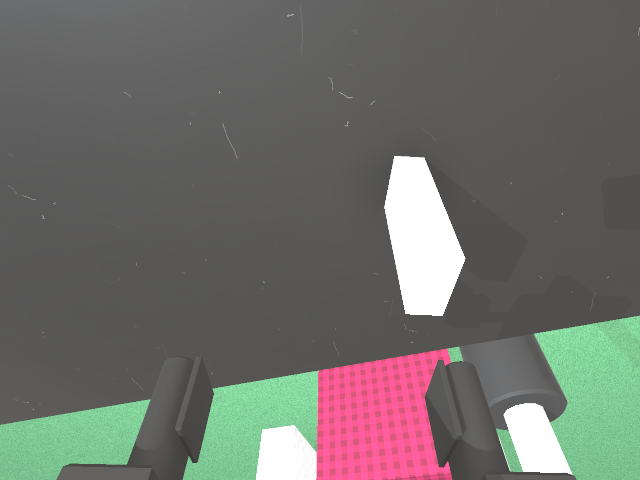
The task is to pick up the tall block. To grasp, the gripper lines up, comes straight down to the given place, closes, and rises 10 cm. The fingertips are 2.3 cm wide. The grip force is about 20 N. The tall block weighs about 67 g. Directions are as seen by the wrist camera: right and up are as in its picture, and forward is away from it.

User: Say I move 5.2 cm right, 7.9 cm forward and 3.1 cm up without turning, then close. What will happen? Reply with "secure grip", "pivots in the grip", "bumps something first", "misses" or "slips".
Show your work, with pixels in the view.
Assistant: Open fingertips: (348, 265) and (485, 267)
Their height above the table: 7.5 cm
Way in: clear.
The fingers overlap it by 2.1 cm from their tips.
Width at the pads: 1.9 cm
Once gripped, the pads press on it head-on.
Weight: about 67 g
Center of mass: (415, 227), 0.5 cm horizontally from the middle of where it's gripped
The pads can hold that.
Answer: secure grip
